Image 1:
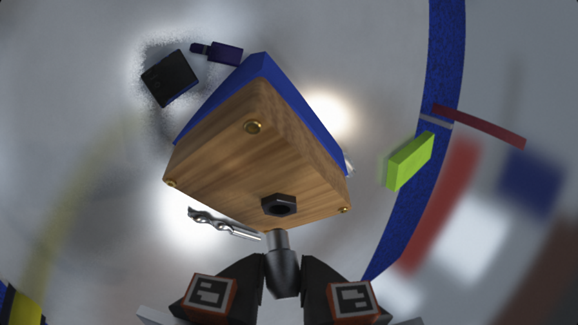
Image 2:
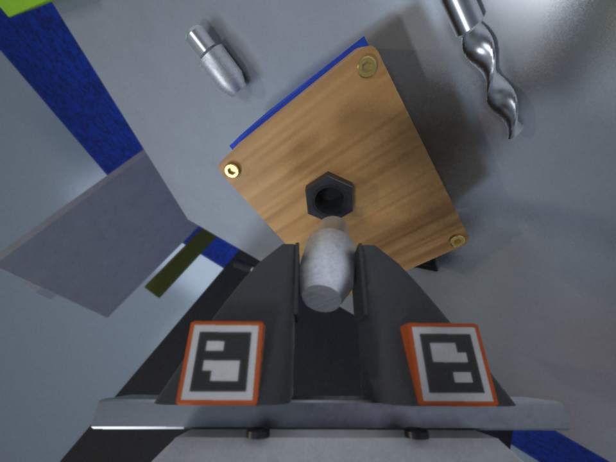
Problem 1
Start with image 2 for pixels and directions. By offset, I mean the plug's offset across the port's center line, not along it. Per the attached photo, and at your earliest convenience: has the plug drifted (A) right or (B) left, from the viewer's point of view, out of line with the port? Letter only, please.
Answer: A

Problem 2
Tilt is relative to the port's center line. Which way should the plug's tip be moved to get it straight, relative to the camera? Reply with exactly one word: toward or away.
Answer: away

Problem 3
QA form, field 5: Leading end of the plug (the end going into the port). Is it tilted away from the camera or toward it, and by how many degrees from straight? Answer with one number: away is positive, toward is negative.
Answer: -2°

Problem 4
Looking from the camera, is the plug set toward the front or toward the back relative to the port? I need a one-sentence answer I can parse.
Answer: It is set toward the back.

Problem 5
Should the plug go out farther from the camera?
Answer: No

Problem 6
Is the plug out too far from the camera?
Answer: Yes

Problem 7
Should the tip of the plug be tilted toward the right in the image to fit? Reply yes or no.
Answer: no
